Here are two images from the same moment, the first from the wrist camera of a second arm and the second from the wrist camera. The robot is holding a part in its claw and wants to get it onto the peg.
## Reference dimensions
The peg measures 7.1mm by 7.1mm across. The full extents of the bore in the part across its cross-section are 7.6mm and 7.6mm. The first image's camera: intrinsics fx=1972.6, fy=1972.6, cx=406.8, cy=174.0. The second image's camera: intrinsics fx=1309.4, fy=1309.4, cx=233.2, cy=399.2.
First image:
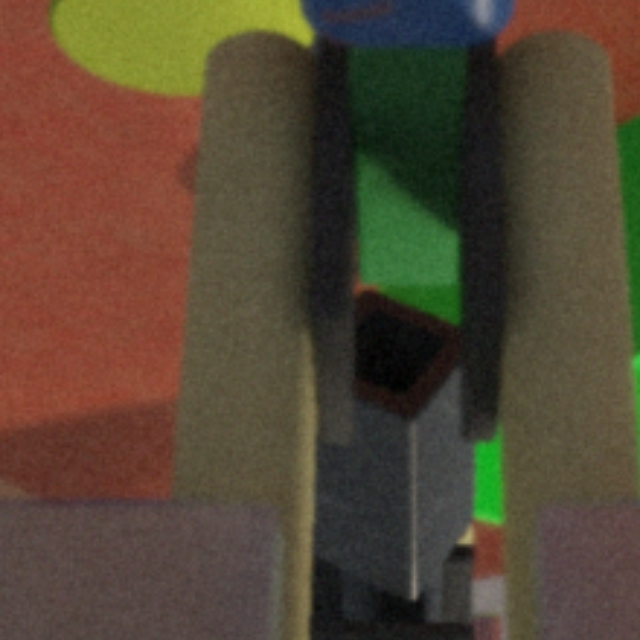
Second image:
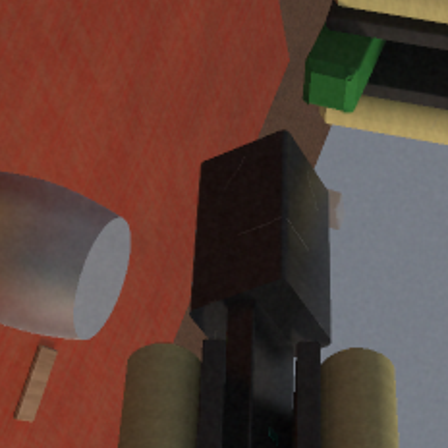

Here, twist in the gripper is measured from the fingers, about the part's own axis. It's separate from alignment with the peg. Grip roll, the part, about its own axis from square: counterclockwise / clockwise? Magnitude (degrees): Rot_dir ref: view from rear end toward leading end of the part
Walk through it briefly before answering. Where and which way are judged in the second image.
Across its leading end, its midline runs from x=222, y=195 to x=309, y=161
Square in the fingers, that would run from x=215, y=177 to x=314, y=179
So it's rolled about 29° counterclockwise
So: counterclockwise, 29°

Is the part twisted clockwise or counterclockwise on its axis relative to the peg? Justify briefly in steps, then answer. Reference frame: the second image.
Across its leading end, its midline runs from x=222, y=195 to x=309, y=161
Matched to the peg, that would run from x=215, y=176 to x=314, y=180
So it's rolled about 30° counterclockwise
So: counterclockwise

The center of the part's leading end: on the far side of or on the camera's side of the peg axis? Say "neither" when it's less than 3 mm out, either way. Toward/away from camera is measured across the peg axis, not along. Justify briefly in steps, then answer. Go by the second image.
The second image: leading end at x=265, y=178, peg at x=327, y=91
The first image: leading end at x=387, y=351, peg at x=407, y=250
Let g be the gap along the axis, d the offset away from the second image's camera, and s the offset to the right in the second image
s ≈ -2.2 mm
In the second image it looks 12.2 mm out along the axis: 0.64 g + 0.77 d + 0.01 s = 12.2
In the first image it looks -1.6 mm across the axis (right is positive): 0.96 d + 0.29 s = -1.6
Solving: g = 20.3 mm, d = -1.0 mm
So: neither

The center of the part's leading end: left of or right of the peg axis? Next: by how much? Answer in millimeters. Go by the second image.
left, 2.2 mm

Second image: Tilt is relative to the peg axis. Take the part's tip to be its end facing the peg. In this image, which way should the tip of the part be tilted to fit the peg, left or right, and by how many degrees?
Right, 17 degrees

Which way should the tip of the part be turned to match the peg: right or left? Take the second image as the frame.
Right
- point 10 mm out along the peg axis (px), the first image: x=407, y=312
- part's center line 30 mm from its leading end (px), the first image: x=391, y=572
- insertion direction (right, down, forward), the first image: [0.00, -0.52, -0.85]
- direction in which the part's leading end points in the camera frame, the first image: [-0.01, -0.75, -0.66]
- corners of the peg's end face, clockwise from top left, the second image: x=307, y=67, x=351, y=77, x=346, y=114, x=304, y=104
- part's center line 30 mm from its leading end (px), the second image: x=259, y=372
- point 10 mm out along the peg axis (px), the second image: x=304, y=138
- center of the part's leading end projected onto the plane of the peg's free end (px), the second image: x=315, y=77
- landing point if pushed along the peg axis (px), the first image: x=385, y=229

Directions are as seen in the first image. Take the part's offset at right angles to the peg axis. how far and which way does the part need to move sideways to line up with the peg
1.6 mm right

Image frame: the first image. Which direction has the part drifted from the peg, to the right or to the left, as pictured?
It has drifted to the left.

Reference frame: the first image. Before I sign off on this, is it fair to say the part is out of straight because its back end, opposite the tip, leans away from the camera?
No

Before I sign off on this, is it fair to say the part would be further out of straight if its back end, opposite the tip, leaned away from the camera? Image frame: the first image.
No
